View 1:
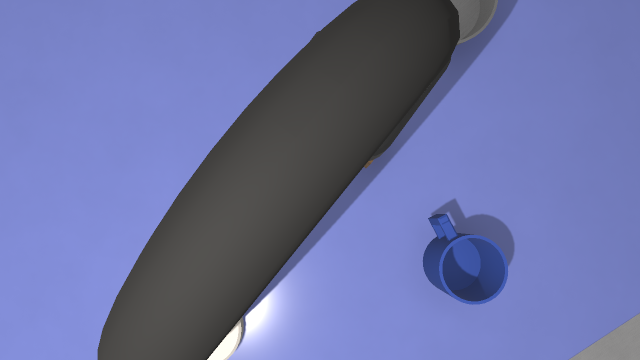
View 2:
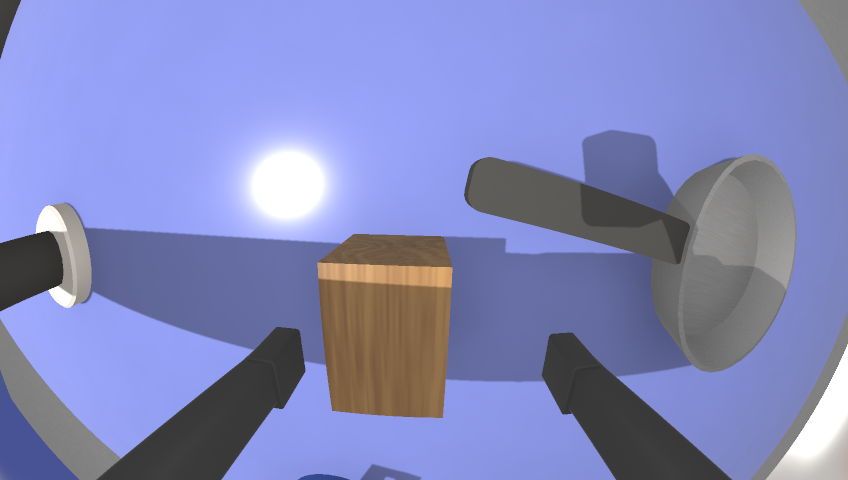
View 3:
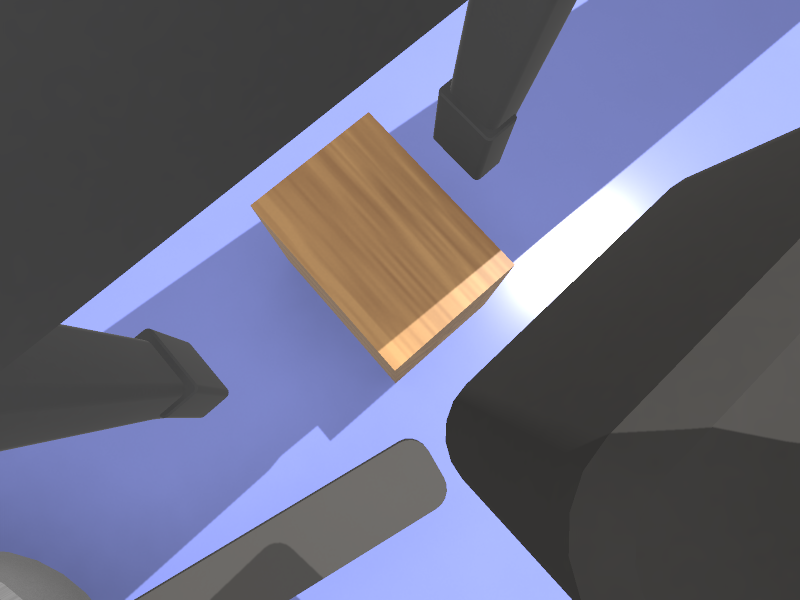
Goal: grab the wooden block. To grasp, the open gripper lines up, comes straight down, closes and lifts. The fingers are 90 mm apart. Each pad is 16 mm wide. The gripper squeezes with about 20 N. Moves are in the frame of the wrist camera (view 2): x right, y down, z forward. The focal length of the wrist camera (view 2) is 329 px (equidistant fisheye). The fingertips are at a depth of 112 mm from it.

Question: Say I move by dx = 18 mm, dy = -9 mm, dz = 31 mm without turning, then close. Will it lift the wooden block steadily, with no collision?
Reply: No.

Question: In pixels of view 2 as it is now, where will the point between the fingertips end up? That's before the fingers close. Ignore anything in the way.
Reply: (464, 315)
